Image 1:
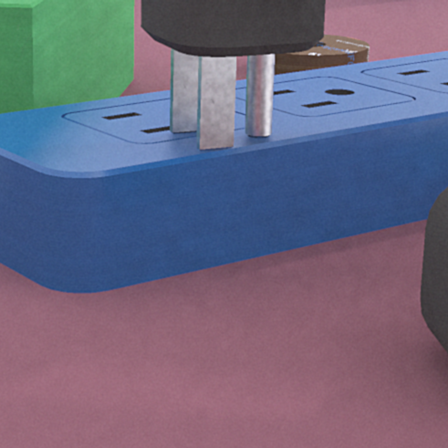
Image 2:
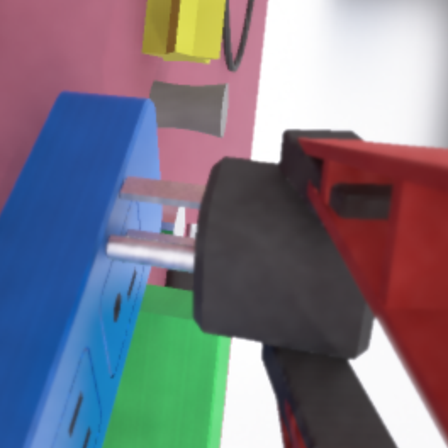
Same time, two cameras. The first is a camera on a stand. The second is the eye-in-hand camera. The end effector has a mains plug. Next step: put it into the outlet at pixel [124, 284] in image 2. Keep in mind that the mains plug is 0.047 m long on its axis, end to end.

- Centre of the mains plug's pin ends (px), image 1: x=227, y=138
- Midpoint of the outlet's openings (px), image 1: x=163, y=119
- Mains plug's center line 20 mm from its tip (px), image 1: x=231, y=25
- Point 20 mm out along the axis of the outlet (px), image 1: x=165, y=11
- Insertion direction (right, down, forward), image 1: [0.00, 0.94, 0.33]
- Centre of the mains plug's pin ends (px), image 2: x=116, y=228
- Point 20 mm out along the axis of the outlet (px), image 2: x=219, y=300
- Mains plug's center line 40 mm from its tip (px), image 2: x=333, y=260
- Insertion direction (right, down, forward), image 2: [-0.95, -0.10, 0.30]
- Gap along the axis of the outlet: 0.2 mm
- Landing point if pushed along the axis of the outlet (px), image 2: x=115, y=228
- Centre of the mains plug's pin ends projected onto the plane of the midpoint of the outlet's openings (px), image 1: x=227, y=139

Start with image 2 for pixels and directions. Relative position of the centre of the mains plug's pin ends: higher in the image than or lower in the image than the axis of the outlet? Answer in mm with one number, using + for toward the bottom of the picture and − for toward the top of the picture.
-10.8

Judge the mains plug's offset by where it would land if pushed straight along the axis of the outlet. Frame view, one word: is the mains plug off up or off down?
up

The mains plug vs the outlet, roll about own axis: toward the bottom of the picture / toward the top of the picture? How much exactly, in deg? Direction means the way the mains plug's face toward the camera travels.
Up, 14°

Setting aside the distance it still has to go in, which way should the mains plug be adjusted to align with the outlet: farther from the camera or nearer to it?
Farther

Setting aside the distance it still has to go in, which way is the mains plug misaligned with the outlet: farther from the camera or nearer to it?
Nearer
